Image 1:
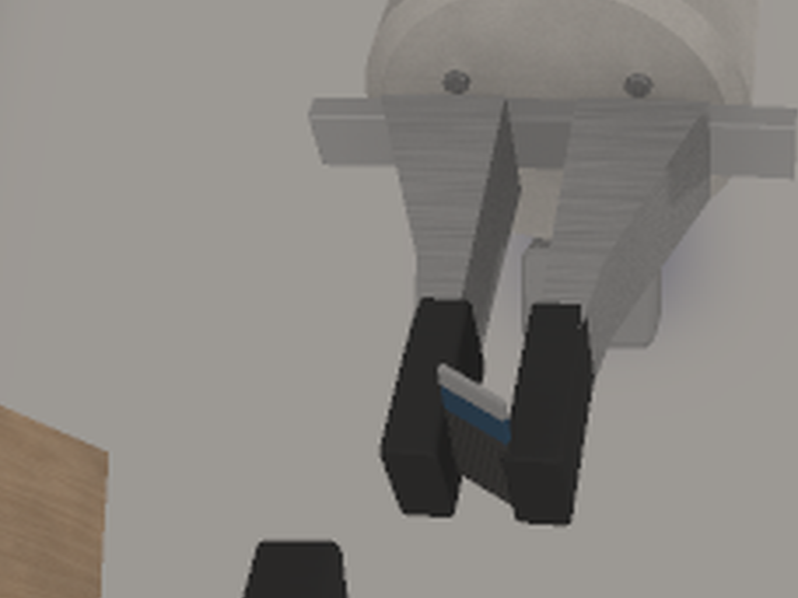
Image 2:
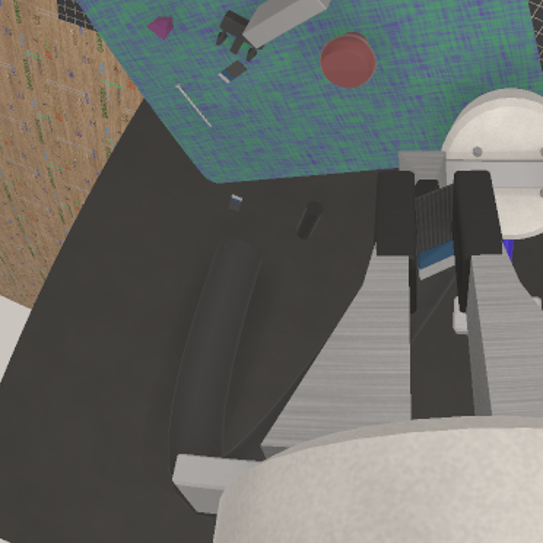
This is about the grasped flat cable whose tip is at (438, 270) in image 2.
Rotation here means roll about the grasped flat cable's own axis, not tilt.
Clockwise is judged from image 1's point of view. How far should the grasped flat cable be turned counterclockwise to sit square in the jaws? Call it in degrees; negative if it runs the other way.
28

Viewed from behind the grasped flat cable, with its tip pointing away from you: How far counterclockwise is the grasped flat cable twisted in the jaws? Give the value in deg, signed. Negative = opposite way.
28

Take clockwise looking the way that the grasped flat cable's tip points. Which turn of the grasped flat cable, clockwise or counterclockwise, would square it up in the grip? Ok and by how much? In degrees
clockwise, 28°
